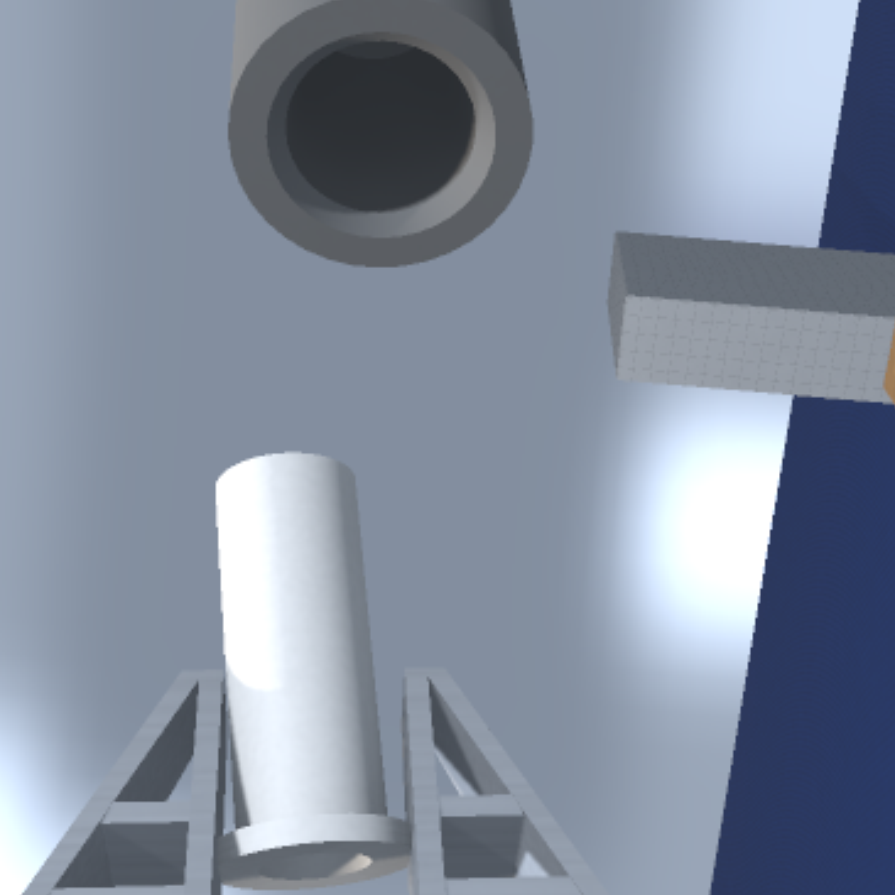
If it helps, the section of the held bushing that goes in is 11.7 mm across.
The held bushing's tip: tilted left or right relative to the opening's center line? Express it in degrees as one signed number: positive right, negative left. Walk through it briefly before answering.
Tip at (286, 485)
30 mm back along its center line: (312, 834)
If it were straight, that would be at (282, 776)
The difference has a component of 25.9 px right
At about 13.62 px/mm, that's 25.9 / 13.62 = 1.9 mm
Its rear end leans asin(1.9 / 30) = 4° that way, so its tip points left
So: -4

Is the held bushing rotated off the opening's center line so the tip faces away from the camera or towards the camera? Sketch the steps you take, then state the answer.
If it were straight, the held bushing would be seen about 43° from end-on
It's seen about 63° from end-on
Its rear end leans 63 - 43 = 20° away from the camera, so its tip points towards the camera
So: towards

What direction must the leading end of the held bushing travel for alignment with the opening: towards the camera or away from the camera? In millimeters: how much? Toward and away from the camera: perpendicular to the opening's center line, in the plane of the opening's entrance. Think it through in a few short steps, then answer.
Tip at (286, 485), opening at (381, 140)
Gap along the axis ≈ 4.0 mm
Pushed straight in, it lands at (286, 453)
Its miss has a component of 310.2 px away from the camera
Scale that way ≈ 10.33 px/mm
Offset = 310.2 / 10.33 = 30.0 mm
So: towards, 30.0 mm
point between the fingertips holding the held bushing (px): (314, 697)
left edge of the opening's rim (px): (285, 139)
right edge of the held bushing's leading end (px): (355, 480)
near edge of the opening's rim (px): (382, 50)
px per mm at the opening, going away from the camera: 12.5
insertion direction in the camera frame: [-0.07, -0.74, 0.67]
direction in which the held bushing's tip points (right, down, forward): [-0.11, -0.92, 0.37]
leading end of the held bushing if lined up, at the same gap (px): (383, 171)
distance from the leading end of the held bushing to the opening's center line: 31.0 mm
